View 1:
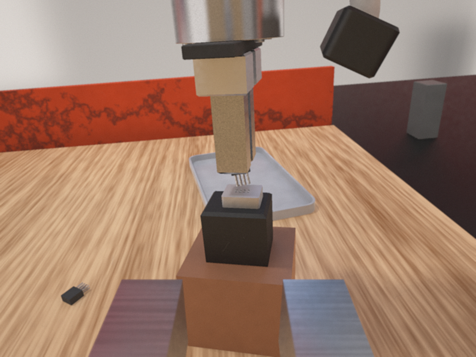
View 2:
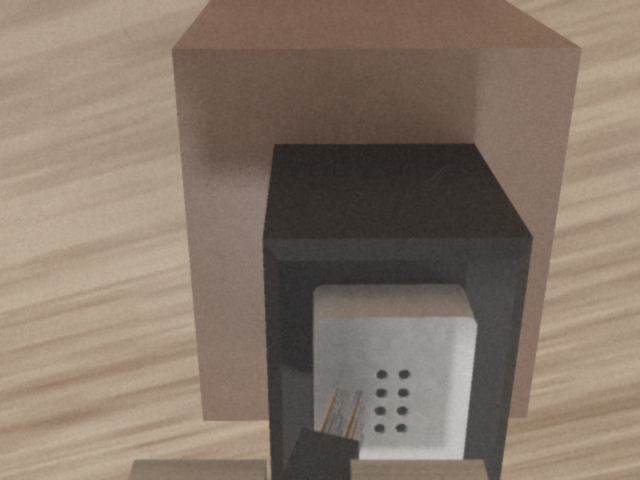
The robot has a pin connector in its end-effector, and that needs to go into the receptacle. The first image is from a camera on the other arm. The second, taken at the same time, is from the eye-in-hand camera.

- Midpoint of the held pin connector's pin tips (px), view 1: [243, 185]
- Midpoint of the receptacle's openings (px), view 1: [242, 190]
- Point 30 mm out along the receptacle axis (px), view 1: [239, 144]
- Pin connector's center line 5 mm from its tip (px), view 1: [241, 177]
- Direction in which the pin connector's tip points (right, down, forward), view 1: [0.22, 0.97, 0.07]
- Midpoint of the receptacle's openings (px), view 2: [391, 402]
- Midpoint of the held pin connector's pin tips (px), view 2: [349, 412]
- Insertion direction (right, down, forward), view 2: [-0.01, -0.43, 0.90]
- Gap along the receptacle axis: 2 mm
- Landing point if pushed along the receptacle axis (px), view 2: [349, 403]
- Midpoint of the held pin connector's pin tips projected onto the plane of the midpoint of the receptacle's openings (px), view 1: [243, 187]

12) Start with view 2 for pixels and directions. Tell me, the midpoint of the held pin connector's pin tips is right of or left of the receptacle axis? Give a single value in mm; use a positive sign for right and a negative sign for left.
-5

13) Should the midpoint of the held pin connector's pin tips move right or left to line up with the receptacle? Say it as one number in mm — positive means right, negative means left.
5

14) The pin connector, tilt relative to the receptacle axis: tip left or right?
Right

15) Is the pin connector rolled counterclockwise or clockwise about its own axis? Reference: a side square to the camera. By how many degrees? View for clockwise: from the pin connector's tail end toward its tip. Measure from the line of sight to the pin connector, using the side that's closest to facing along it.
11.9° counterclockwise

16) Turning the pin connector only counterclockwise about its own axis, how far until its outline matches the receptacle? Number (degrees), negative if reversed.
0.0

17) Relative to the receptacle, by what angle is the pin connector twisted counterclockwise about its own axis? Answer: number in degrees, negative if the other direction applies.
0.0

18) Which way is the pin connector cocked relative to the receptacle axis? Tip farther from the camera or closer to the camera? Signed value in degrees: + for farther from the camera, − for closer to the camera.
-11.1

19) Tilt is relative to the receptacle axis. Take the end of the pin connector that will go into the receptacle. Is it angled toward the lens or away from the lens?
Toward the lens

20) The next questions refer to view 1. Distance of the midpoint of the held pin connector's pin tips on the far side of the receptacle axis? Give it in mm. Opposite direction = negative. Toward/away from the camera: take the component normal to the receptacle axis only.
5

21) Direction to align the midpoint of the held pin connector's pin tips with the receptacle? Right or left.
Left

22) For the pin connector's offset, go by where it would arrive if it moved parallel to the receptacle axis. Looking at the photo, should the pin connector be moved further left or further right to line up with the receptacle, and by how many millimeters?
Further left, 1 mm
